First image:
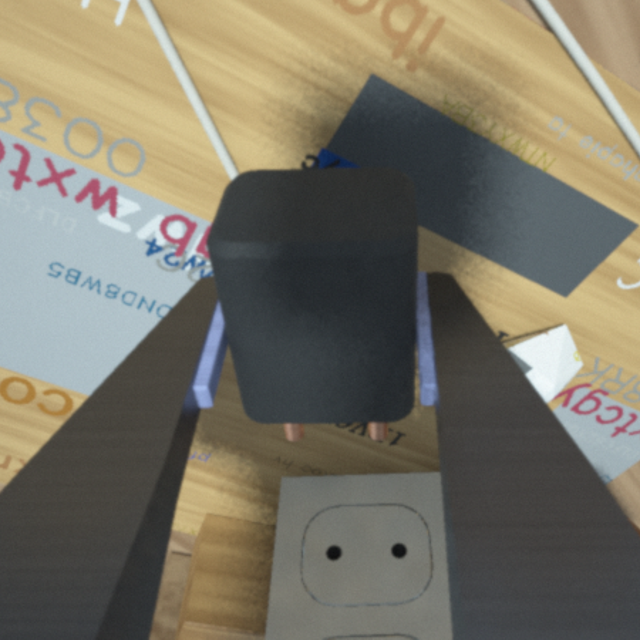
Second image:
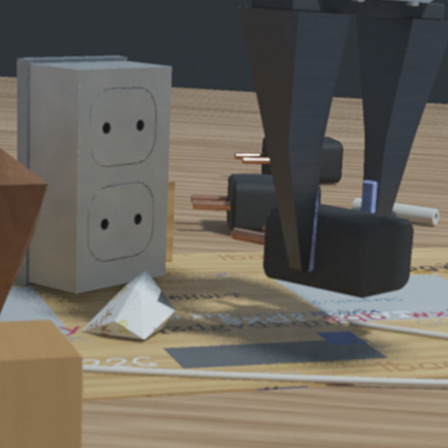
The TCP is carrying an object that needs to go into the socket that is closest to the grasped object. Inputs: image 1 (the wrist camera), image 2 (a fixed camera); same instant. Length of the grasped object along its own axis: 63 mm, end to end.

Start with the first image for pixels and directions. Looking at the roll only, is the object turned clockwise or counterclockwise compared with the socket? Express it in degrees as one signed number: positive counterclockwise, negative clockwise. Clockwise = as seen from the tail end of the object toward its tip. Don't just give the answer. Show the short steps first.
Across its tip, its midline runs from (286, 434) to (387, 434)
Matched to the socket, that would run from (286, 436) to (387, 432)
So it's rolled about 2° clockwise
=> -2

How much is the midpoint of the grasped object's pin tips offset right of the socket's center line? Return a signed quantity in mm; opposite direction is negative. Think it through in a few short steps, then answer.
Tip at (336, 434), socket at (366, 551)
Gap along the axis ≈ 61.4 mm
Pushed straight in, it lands at (349, 569)
Its miss has a component of 18.3 px left
Scale that way ≈ 3.47 px/mm
Offset = 18.3 / 3.47 = 5.3 mm
=> -5.3

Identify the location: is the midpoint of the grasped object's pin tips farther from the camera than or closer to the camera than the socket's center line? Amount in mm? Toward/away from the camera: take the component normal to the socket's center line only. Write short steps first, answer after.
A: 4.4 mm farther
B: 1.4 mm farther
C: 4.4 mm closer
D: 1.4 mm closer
The first image: tip at (336, 434), socket at (366, 551)
The second image: tip at (249, 231), socket at (121, 221)
Let g be the gap along the axis, d the offset away from the first image's camera, and s the offset to the right in the first image
s ≈ -5.3 mm
In the first image it looks 24.7 mm out along the axis: 0.47 g + 0.88 d + 0.02 s = 24.7
In the second image it looks 47.6 mm out along the axis: 0.74 g + 0.21 d - 0.64 s = 47.6
Solving: g = 61.0 mm, d = -4.4 mm
=> C
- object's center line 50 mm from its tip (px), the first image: (320, 261)
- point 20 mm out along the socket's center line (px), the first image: (364, 513)
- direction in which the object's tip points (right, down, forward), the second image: [-0.81, -0.19, 0.56]
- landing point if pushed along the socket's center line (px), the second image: (130, 208)
